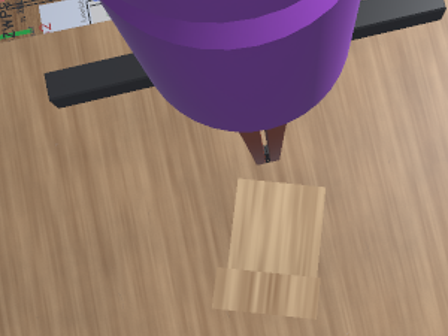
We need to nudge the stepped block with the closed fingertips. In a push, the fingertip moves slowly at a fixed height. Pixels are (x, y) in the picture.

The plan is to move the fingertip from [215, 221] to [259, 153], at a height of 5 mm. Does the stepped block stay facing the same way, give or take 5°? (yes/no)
no
